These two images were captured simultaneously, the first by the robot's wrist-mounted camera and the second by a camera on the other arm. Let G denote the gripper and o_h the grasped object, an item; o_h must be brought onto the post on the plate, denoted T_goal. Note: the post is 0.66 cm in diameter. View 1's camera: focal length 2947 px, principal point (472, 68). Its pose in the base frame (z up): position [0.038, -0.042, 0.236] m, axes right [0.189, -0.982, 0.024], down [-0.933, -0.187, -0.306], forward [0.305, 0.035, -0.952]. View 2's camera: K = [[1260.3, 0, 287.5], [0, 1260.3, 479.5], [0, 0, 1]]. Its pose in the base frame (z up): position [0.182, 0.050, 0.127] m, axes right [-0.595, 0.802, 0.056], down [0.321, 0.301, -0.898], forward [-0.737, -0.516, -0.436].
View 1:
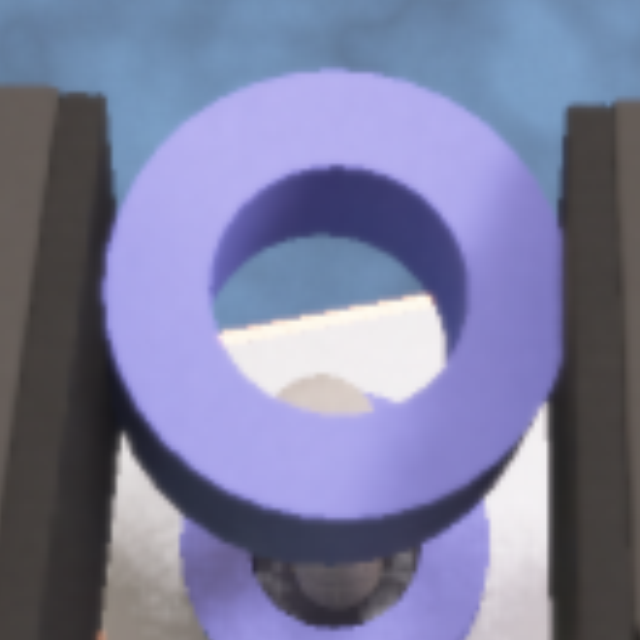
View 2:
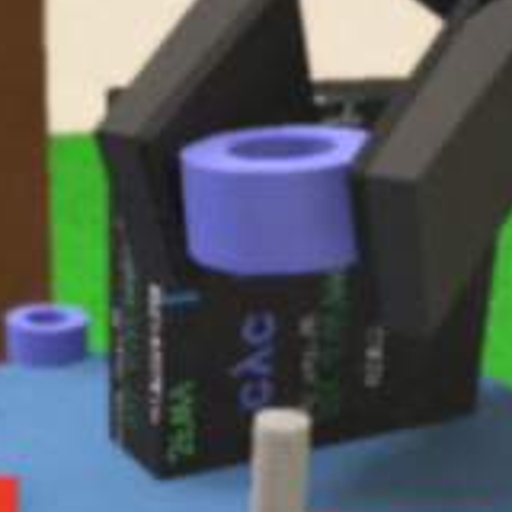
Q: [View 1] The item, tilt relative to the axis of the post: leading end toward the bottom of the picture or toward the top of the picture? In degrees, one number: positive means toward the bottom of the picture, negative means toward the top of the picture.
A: 4
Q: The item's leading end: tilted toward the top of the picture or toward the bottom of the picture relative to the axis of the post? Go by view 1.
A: Down
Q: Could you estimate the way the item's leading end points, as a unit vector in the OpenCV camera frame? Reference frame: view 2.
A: [0.05, 0.89, 0.45]
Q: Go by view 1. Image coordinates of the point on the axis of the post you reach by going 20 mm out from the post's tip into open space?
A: (310, 356)
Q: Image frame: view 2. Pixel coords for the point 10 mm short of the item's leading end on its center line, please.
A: (282, 155)
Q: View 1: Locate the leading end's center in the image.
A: (324, 351)
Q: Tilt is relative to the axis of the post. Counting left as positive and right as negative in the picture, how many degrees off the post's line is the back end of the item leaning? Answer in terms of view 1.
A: -5°
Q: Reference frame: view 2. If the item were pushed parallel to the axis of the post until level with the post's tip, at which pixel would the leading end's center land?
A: (277, 418)
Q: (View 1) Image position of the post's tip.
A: (320, 430)
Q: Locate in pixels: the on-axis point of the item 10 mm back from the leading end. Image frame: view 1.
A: (338, 293)
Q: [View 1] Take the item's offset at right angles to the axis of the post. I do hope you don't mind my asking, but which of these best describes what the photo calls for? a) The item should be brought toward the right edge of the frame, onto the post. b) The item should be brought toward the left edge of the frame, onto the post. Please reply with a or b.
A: b
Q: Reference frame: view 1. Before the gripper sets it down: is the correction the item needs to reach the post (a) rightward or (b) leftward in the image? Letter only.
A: b
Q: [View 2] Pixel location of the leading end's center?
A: (287, 244)
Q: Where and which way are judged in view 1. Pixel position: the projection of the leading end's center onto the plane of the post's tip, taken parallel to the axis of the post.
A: (332, 430)
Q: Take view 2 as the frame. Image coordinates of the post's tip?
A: (282, 419)
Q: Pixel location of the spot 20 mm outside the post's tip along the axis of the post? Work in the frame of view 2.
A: (292, 257)
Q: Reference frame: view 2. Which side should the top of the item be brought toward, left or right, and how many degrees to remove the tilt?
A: Right, 6°
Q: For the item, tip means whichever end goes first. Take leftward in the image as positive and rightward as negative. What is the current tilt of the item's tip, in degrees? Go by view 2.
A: -6°
